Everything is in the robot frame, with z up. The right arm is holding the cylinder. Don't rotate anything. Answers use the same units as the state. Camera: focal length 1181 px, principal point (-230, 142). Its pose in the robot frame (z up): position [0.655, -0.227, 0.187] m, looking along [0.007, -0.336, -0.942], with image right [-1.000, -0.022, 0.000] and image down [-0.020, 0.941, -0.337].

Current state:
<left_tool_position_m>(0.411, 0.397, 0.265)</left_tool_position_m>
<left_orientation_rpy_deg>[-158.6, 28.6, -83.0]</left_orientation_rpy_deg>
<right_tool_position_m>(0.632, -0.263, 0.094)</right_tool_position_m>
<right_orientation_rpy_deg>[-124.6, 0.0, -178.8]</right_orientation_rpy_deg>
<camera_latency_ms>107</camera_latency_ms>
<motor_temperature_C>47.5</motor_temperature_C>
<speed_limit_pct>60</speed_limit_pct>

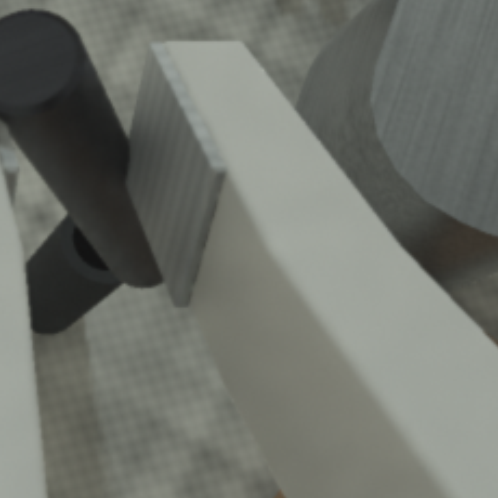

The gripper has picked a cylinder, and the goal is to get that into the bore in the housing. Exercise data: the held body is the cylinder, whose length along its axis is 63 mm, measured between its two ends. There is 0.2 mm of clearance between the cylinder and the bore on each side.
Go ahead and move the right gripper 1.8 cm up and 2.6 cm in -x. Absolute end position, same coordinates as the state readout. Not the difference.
(0.606, -0.263, 0.112)
